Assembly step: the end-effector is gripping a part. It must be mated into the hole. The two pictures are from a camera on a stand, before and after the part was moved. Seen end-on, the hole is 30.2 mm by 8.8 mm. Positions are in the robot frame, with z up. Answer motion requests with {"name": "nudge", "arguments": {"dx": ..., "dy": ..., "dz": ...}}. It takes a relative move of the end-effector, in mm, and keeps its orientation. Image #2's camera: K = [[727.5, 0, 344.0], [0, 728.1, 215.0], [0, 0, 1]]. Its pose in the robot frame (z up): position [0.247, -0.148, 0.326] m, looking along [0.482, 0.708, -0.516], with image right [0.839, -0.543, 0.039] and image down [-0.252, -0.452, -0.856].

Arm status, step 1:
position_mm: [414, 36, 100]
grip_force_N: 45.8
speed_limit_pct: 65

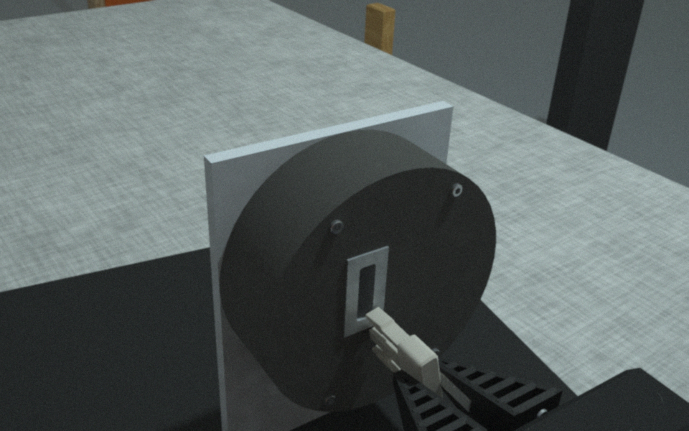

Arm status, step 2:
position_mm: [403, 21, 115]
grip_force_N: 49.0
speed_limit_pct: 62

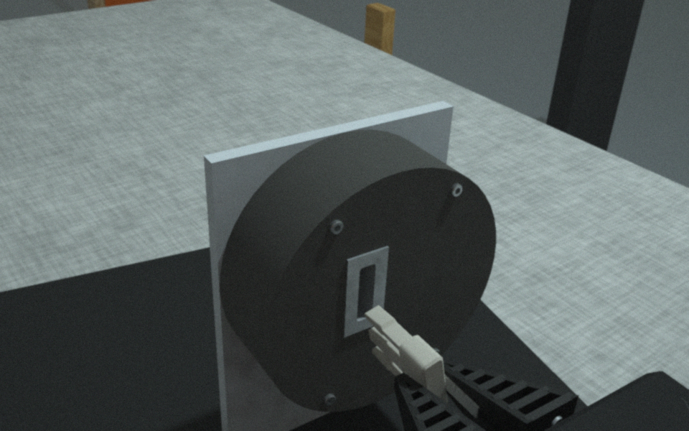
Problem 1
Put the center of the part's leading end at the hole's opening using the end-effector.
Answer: {"name": "nudge", "arguments": {"dx": 5, "dy": 15, "dz": 8}}
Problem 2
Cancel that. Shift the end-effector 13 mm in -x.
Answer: {"name": "nudge", "arguments": {"dx": -13, "dy": 0, "dz": 0}}
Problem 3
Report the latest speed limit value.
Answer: 62%
